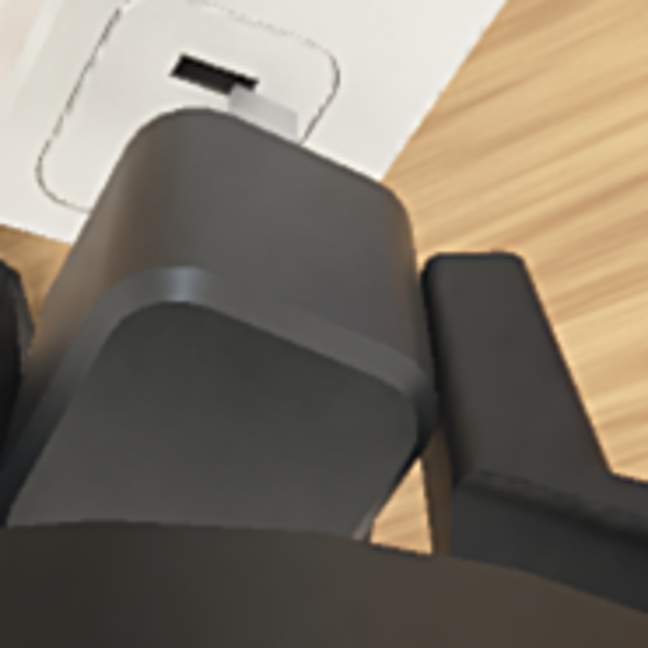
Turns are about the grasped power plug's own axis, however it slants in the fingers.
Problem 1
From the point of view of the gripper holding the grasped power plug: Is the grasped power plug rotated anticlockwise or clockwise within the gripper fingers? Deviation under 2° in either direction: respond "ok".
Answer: clockwise
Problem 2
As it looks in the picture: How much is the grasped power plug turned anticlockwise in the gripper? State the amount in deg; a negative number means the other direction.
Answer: -28
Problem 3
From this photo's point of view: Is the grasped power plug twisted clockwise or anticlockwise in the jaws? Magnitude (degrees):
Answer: clockwise, 28°
